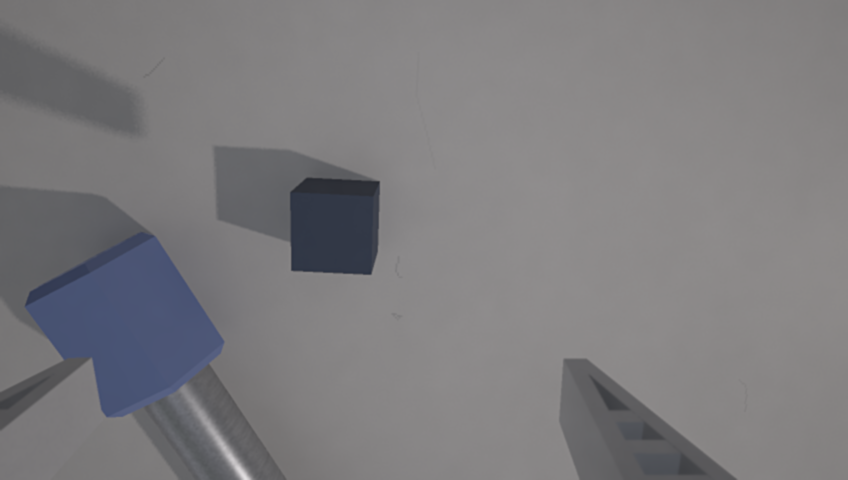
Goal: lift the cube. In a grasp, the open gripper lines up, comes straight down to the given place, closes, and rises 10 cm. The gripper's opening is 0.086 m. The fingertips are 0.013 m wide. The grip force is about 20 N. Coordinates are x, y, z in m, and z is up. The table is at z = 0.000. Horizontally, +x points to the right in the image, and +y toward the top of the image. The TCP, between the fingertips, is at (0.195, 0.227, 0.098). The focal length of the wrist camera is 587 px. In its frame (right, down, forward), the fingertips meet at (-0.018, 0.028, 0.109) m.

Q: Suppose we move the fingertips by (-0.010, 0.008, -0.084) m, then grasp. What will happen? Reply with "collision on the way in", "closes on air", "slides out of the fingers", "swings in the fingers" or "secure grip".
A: secure grip

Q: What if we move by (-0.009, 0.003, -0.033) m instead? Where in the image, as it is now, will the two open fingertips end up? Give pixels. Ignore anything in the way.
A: (133, 303) and (493, 304)

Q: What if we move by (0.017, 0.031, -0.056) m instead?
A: (260, 173) and (588, 172)

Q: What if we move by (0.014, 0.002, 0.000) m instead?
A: (174, 381) and (639, 382)

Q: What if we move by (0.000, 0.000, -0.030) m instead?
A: (166, 322) and (533, 323)

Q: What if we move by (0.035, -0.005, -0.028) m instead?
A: (313, 348) and (683, 349)

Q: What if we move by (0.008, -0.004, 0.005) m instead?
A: (127, 426) and (609, 427)

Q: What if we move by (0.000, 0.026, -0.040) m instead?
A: (171, 204) and (531, 204)
